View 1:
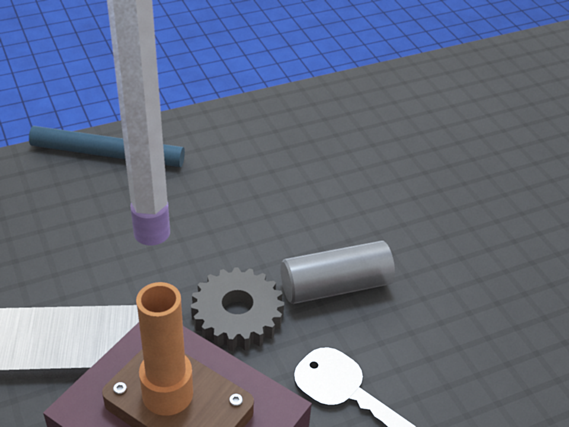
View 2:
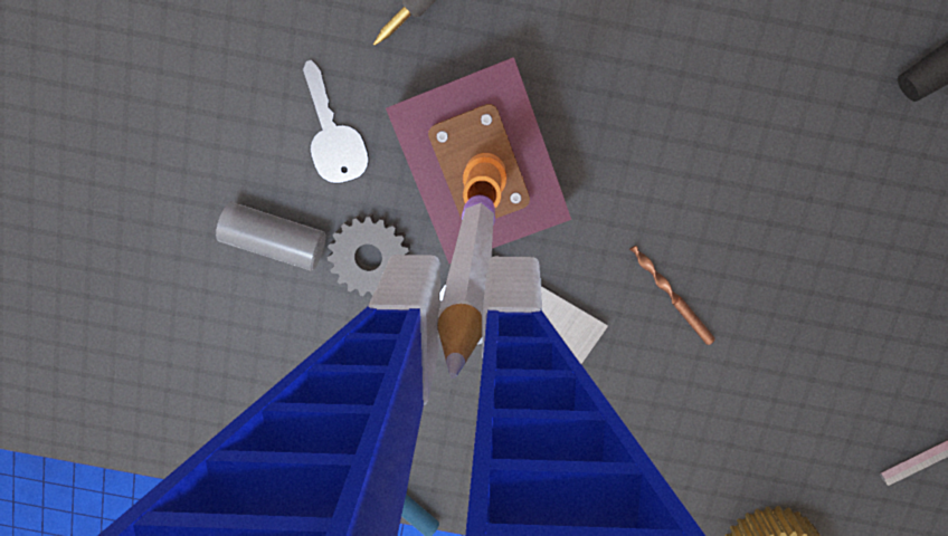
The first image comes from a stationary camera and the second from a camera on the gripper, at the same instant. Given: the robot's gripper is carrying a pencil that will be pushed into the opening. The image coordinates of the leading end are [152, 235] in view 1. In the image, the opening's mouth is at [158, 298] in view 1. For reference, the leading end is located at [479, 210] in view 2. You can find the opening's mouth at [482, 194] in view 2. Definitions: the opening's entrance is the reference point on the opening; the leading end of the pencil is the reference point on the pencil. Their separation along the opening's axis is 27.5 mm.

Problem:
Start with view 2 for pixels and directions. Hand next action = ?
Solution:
It's lined up and straight, so guide it straight in.
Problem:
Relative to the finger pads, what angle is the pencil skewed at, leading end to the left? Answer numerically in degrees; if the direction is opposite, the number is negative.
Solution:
0.9
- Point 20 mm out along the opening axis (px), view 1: [154, 253]
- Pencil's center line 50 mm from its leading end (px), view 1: [137, 87]
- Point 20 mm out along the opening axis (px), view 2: [480, 205]
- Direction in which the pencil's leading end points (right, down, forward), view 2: [0.04, -0.28, 0.96]
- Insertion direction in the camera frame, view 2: [0.04, -0.28, 0.96]
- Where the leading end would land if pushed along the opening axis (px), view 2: [482, 195]
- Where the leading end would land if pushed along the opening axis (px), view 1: [158, 298]
